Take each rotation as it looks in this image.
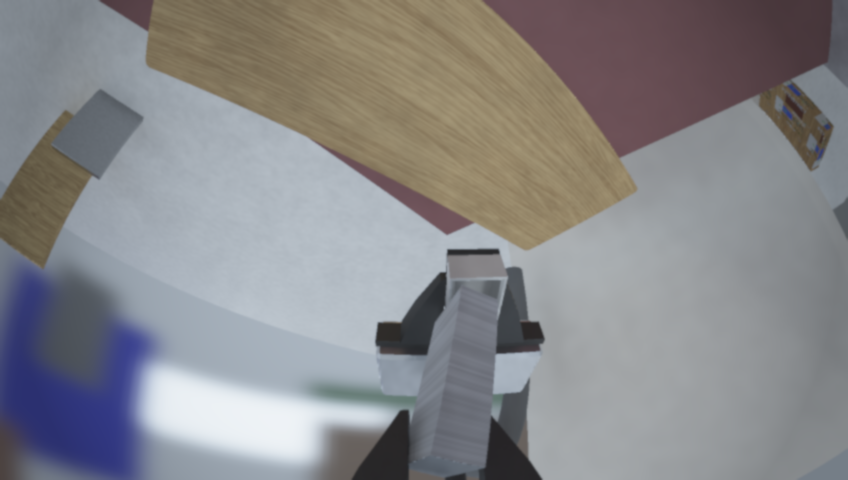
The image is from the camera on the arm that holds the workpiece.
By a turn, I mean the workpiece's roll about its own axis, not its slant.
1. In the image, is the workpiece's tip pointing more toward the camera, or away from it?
away
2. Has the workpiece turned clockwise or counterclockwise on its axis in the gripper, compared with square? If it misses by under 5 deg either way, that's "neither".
clockwise
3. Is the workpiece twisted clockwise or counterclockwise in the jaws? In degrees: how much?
clockwise, 22 deg
